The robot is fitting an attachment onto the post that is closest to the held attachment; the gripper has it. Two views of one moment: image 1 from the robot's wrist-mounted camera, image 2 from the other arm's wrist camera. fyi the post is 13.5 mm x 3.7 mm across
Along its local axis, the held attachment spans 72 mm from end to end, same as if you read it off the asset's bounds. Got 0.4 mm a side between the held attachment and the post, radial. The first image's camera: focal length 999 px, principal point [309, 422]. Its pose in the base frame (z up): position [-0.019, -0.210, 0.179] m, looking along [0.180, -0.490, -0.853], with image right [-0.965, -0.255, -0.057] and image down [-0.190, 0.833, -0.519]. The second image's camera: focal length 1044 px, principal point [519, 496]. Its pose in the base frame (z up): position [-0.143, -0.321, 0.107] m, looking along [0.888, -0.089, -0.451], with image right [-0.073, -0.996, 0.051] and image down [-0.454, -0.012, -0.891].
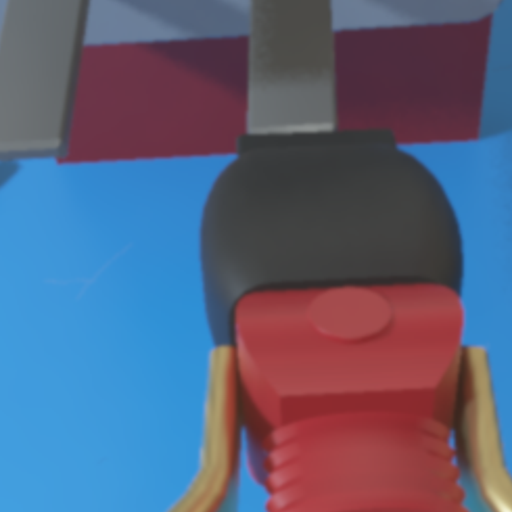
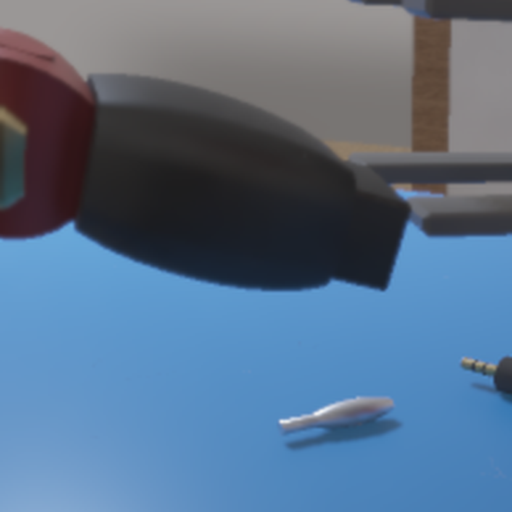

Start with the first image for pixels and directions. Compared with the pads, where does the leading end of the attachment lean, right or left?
left
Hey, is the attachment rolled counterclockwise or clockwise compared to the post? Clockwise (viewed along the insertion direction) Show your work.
Across its leading end, its midline runs from [238, 174] to [391, 168]
Matched to the post, that would run from [238, 178] to [391, 163]
So it's rolled about 3° clockwise
Answer: clockwise
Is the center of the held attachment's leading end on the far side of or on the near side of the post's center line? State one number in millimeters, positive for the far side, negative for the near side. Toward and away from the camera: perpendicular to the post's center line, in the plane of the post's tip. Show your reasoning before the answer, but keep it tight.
The first image: leading end at [315, 171], post at [293, 139]
The second image: leading end at [377, 227], post at [412, 216]
Let g be the gap along the axis, d the offset away from the first image's camera, and s the offset to the right in the first image
s ≈ 3.2 mm
In the first image it looks 4.6 mm out along the axis: 0.68 g + 0.73 d - 0.01 s = 4.6
In the second image it looks 5.2 mm out along the axis: 0.97 g + 0.06 d - 0.24 s = 5.2
Solving: g = 6.1 mm, d = 0.7 mm
Answer: 0.7
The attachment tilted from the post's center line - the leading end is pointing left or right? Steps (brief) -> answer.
Leading end at [315, 171]
50 mm back along its center line: [348, 388]
If it were straight, that would be at [324, 468]
The difference has a component of 23.2 px right
At about 8.6 px/mm, that's 23.2 / 8.6 = 2.7 mm
Its tail end leans asin(2.7 / 50) = 3° that way, so its leading end points left
Answer: left
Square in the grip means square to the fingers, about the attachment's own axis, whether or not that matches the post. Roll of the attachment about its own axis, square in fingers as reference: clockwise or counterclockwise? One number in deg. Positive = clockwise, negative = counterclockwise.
-1
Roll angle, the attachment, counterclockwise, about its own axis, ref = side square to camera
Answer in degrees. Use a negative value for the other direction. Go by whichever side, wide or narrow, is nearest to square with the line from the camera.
-7
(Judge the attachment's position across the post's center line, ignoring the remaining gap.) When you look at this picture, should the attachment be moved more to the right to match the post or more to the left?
left
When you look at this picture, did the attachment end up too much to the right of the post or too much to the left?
right
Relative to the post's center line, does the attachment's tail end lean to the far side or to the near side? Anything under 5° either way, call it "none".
near side
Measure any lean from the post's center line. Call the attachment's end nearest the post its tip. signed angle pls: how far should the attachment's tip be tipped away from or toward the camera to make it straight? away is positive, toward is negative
-17°
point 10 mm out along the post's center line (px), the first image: [293, 188]
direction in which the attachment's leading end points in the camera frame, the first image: [-0.07, -0.67, 0.74]
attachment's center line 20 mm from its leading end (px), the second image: [243, 192]
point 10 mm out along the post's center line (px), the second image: [347, 218]
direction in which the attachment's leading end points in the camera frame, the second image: [0.86, 0.11, 0.50]
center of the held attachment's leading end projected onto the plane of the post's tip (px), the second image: [418, 226]
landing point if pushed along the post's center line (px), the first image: [314, 141]
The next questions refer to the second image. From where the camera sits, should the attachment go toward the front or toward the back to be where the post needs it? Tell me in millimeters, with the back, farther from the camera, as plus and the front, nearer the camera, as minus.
+2.9 mm
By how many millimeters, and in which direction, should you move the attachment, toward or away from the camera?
2.9 mm away from the camera
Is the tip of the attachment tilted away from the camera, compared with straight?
Yes
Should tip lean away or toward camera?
toward
